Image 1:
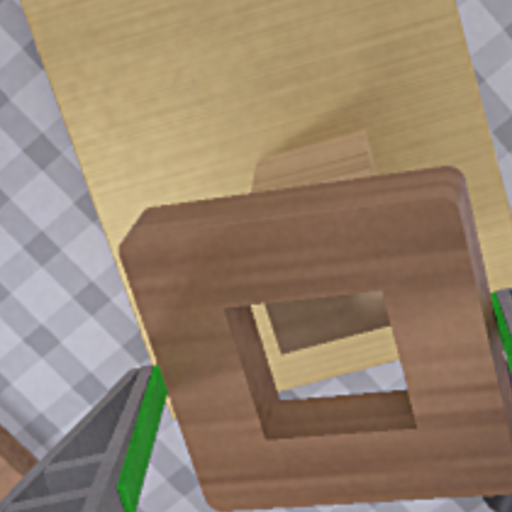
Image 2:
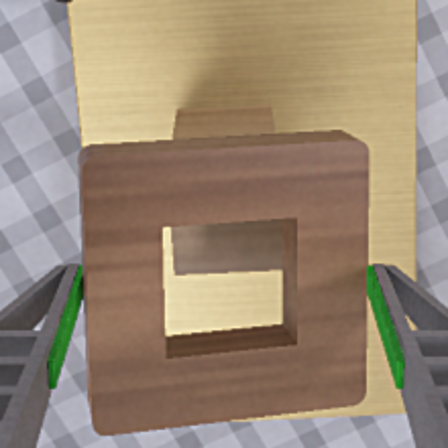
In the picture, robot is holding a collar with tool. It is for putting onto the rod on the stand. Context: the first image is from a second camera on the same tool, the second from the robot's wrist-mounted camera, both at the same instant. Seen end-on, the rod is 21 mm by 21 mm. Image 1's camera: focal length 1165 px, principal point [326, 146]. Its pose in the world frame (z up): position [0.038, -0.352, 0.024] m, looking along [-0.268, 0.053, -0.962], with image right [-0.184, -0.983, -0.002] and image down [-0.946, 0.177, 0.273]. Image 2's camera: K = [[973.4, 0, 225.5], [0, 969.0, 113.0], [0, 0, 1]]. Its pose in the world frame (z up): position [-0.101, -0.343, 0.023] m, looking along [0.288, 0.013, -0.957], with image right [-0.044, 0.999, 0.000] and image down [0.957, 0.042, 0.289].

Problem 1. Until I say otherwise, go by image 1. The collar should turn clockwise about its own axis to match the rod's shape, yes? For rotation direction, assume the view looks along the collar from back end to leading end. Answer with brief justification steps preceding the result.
Across its leading end, its midline runs from [183, 346] to [495, 313]
Matched to the rod, that would run from [186, 353] to [493, 306]
So it's rolled about 3° clockwise
=> no

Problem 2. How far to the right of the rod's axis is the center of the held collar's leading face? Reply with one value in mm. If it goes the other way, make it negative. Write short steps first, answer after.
Leading end at [333, 330], rod at [326, 278]
Gap along the axis ≈ 19.7 mm
Pushed straight on, it lands at [333, 276]
Its miss has a component of 7.0 px to the right
Scale that way ≈ 6.46 px/mm
Offset = 7.0 / 6.46 = 1.1 mm
=> 1.1

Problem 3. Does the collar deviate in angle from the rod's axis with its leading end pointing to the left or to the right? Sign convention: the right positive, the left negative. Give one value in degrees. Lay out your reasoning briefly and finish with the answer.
Leading end at [333, 330]
10 mm back along its center line: [319, 373]
If it were straight, that would be at [334, 363]
The difference has a component of 14.5 px to the left
At about 7.66 px/mm, that's 14.5 / 7.66 = 1.9 mm
Its back end leans asin(1.9 / 10) = 11° that way, so its leading end points to the right
=> 11

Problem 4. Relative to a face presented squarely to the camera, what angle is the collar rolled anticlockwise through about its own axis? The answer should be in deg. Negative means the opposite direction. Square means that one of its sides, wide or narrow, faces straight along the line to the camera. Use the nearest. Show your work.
Across its leading end, its midline runs from [183, 346] to [495, 313]
Square to the camera, that would run from [180, 278] to [489, 384]
So it's rolled about 29° anticlockwise
=> 29

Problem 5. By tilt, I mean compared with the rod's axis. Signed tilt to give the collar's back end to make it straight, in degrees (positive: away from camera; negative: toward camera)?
-9°

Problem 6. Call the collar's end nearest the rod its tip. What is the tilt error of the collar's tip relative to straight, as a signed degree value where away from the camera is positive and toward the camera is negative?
-9°

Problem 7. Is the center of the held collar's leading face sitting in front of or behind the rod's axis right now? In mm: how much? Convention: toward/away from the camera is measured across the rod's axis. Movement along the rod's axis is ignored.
in front, 0.4 mm

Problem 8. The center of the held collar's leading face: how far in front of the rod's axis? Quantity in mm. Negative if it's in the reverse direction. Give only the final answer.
0.4
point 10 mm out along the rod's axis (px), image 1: [326, 304]
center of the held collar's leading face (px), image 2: [219, 269]
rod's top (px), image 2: [226, 221]
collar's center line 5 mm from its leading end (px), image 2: [226, 279]
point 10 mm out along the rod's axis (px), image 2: [226, 244]
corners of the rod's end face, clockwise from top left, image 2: [166, 171], [280, 166], [285, 270], [174, 275]
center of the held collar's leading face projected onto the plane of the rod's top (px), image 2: [220, 222]

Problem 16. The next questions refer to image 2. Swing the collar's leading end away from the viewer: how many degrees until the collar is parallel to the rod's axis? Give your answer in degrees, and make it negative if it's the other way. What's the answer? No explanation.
-7

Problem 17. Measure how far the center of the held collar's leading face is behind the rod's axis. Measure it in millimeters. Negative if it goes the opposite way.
0.1

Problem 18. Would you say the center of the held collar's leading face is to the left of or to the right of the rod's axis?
left

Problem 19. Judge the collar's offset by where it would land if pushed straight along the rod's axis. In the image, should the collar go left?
No
